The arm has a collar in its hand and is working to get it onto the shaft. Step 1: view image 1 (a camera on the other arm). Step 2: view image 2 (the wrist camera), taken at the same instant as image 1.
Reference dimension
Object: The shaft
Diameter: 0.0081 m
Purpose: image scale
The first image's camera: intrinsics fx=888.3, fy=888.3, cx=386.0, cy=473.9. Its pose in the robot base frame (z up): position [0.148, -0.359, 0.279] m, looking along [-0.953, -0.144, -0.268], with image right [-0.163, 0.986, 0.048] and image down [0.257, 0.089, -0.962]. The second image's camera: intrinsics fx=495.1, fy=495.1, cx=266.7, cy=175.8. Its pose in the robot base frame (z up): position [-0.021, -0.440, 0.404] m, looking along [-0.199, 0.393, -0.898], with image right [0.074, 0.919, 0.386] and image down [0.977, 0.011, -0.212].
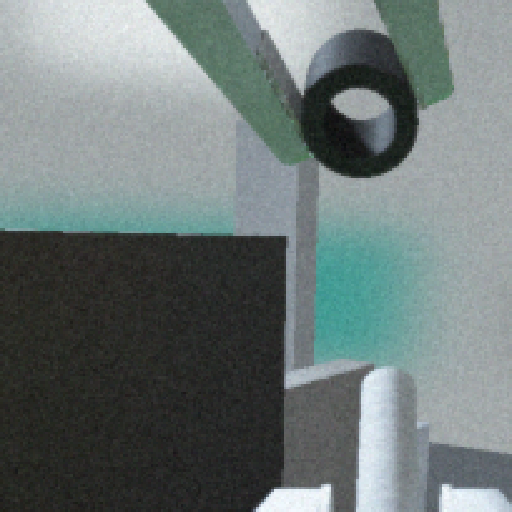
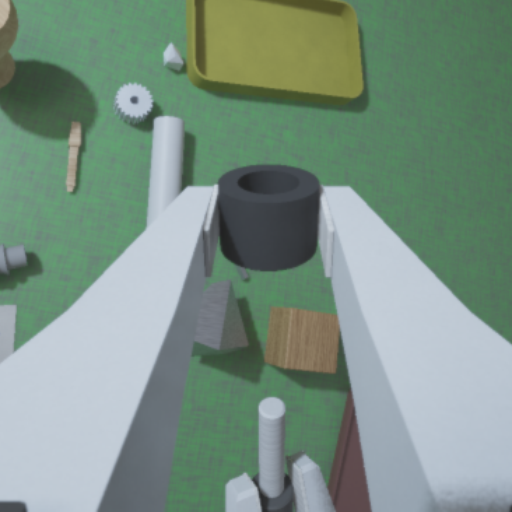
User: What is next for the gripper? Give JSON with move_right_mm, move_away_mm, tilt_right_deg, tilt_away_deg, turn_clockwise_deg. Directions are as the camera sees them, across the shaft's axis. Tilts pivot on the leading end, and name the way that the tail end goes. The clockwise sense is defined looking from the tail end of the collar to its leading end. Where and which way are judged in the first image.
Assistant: {"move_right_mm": 6.6, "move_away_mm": 10.4, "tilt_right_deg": 0, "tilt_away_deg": 0, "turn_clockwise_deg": 0}
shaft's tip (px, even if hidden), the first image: x=389, y=385
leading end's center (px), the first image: x=359, y=124
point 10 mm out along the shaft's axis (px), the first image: x=389, y=343
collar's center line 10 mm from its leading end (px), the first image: x=360, y=100
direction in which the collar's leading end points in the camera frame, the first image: [-0.01, 0.74, -0.68]
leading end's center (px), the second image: x=268, y=245
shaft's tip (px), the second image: x=272, y=406
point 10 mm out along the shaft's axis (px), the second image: x=272, y=380
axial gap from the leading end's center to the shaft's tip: 61.8 mm
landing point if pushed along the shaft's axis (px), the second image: x=268, y=441
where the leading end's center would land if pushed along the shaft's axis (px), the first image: x=346, y=328
